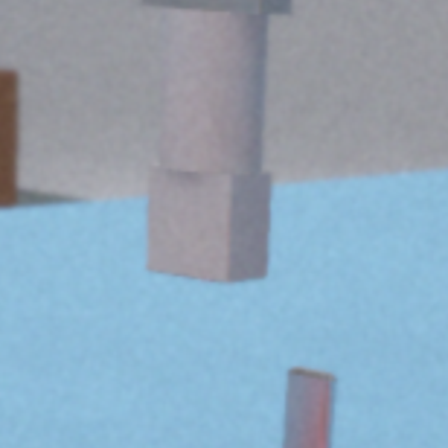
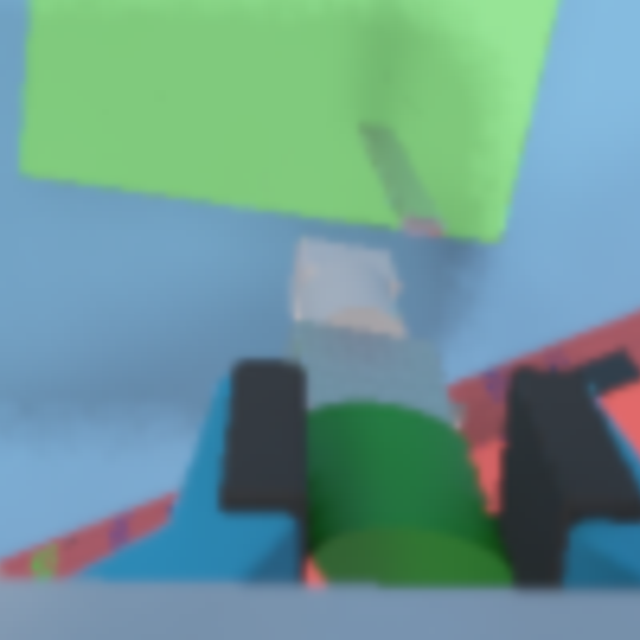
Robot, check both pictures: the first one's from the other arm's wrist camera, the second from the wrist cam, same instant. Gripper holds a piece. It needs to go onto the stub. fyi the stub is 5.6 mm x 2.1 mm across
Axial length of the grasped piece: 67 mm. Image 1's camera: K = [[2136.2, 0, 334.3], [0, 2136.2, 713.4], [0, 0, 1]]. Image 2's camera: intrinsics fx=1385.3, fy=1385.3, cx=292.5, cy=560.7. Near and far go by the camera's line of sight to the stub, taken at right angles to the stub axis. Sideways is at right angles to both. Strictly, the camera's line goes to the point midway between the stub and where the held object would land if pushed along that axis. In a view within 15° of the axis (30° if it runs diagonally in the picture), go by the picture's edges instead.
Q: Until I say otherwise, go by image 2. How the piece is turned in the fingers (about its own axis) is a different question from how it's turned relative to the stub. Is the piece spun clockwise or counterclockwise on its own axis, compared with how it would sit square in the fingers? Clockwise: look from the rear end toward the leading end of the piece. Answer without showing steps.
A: Clockwise
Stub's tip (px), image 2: (423, 227)
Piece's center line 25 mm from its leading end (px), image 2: (359, 354)
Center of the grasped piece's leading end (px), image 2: (338, 273)
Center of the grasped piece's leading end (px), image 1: (206, 275)
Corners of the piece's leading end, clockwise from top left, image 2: (300, 236), (390, 251), (376, 308), (288, 294)
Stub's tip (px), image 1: (312, 370)
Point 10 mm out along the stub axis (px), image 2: (437, 253)
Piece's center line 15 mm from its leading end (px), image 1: (212, 118)
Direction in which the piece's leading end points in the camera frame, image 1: [-0.05, 0.94, 0.33]
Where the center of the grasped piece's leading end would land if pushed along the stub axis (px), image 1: (202, 358)
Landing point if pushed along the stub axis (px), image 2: (332, 250)
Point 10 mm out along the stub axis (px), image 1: (318, 268)
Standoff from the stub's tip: 0.8 cm
